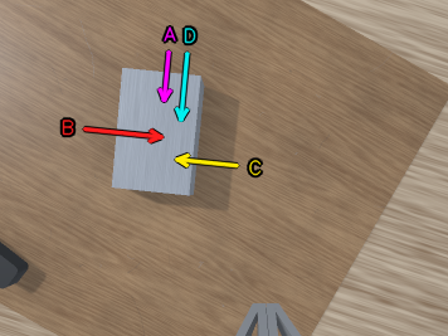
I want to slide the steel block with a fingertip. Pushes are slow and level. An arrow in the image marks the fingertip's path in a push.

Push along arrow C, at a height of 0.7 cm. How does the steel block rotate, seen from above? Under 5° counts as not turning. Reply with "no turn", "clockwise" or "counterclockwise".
clockwise
